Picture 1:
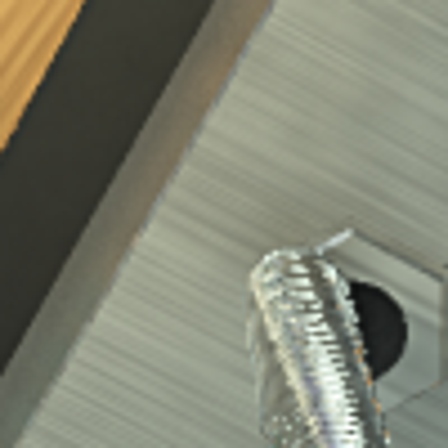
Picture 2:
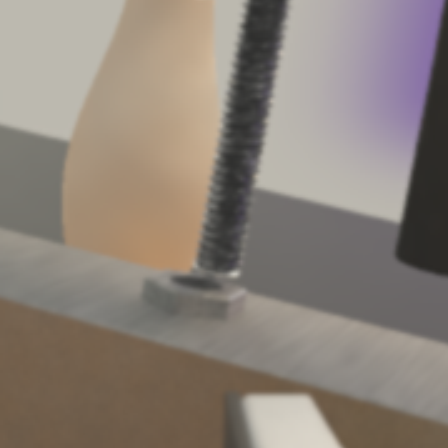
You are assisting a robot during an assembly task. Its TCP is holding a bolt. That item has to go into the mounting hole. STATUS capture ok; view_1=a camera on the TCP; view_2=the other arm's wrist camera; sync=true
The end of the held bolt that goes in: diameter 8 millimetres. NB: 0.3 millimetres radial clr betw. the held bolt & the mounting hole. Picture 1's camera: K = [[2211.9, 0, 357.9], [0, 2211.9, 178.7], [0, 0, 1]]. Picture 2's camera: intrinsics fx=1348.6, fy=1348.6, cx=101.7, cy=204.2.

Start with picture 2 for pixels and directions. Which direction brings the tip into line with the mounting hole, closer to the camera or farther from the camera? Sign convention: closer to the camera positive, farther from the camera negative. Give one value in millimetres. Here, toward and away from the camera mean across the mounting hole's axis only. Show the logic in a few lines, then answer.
Picture 2: tip at (215, 270), mounting hole at (196, 282)
Picture 1: tip at (294, 293), mounting hole at (352, 333)
Let g be the gap along the axis, d the offset away from picture 2's camera, and s the offset to the right in picture 2
s ≈ 2.8 mm
In picture 2 it looks 2.5 mm out along the axis: 0.97 g + 0.23 d = 2.5
In picture 1 it looks -4.2 mm across the axis (right is positive): -0.96 d + 0.27 s = -4.2
Solving: g = 1.4 mm, d = 5.2 mm
Answer: 5.2

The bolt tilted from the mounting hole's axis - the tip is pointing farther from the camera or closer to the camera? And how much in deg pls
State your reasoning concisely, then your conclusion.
If it were straight, the bolt would be seen about 77° from end-on
It's seen about 73° from end-on
Its back end leans 77 - 73 = 4° closer to the camera, so its tip points farther from the camera
Answer: 4° farther

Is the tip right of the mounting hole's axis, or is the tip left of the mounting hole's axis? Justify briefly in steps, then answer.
Tip at (215, 270), mounting hole at (196, 282)
Gap along the axis ≈ 1.4 mm
Pushed straight in, it lands at (214, 278)
Its miss has a component of 17.2 px right
Scale that way ≈ 6.18 px/mm
Offset = 17.2 / 6.18 = 2.8 mm
Answer: right

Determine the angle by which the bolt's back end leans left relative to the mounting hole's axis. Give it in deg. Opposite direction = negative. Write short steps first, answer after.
Tip at (215, 270)
30 mm back along its center line: (249, 92)
If it were straight, that would be at (248, 90)
The difference has a component of 2.1 px right
At about 6.31 px/mm, that's 2.1 / 6.31 = 0.3 mm
Its back end leans asin(0.3 / 30) = 1° that way, so its tip points left
Answer: -1
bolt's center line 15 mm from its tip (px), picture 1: (309, 363)
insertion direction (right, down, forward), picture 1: [-0.03, -0.28, 0.96]
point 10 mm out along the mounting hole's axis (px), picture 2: (206, 222)
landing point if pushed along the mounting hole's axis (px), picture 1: (294, 287)

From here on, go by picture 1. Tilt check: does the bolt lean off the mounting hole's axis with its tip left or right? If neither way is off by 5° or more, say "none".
none
